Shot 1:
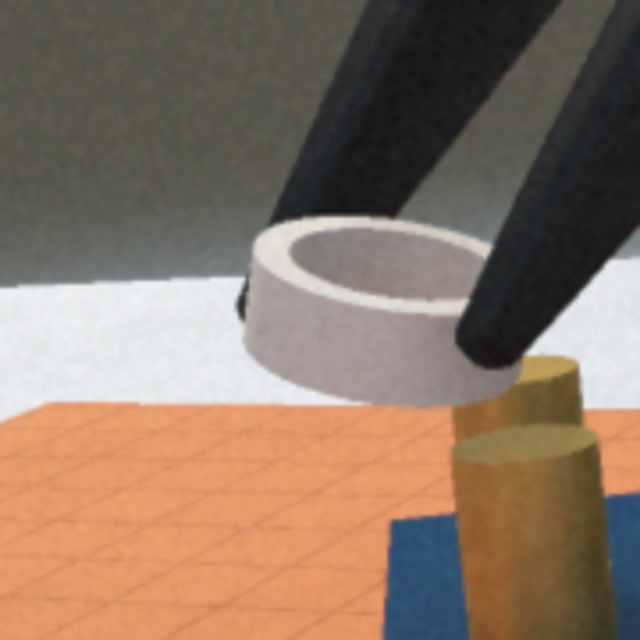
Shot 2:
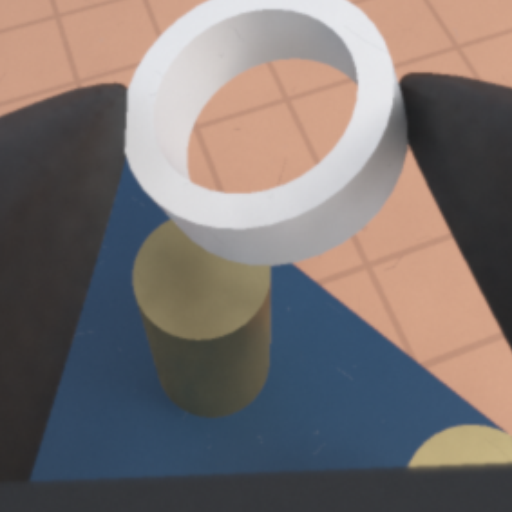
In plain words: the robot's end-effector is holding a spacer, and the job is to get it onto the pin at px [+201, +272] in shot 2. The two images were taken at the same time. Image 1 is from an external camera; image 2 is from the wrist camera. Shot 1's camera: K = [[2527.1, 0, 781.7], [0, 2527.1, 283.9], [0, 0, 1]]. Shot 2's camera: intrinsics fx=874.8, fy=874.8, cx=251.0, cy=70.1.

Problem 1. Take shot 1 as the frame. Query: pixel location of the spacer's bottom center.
(382, 354)

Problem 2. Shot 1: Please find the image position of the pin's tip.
(524, 443)

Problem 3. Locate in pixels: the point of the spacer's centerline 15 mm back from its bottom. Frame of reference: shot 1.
(394, 269)

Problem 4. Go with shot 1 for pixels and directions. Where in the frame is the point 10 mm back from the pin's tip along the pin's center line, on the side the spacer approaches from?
(518, 385)

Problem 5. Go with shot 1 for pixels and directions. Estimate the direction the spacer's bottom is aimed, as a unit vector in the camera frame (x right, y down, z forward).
[-0.18, 0.94, 0.30]

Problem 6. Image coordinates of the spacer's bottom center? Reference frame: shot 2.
(278, 141)

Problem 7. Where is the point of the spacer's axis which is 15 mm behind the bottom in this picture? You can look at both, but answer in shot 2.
(254, 98)

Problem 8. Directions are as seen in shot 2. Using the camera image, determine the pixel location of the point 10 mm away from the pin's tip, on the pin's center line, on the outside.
(198, 247)

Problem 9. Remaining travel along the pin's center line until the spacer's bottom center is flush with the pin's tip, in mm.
17.7 mm

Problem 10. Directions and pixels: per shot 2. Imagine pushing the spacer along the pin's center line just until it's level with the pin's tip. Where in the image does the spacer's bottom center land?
(277, 192)

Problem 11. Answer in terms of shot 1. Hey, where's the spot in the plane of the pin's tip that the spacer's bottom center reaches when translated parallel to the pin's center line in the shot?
(394, 458)

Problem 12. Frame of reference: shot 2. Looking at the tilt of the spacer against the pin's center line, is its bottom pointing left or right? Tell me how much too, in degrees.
right, 16 degrees

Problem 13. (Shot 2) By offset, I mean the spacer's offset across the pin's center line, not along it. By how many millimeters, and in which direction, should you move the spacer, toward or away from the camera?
15.8 mm toward the camera

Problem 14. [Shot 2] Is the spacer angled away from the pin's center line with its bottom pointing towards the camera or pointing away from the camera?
away

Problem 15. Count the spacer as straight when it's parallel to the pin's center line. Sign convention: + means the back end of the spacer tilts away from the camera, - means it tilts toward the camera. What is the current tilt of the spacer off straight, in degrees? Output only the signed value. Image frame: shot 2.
-4

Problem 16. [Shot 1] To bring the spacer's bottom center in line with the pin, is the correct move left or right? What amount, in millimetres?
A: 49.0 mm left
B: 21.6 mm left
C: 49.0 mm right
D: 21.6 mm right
D
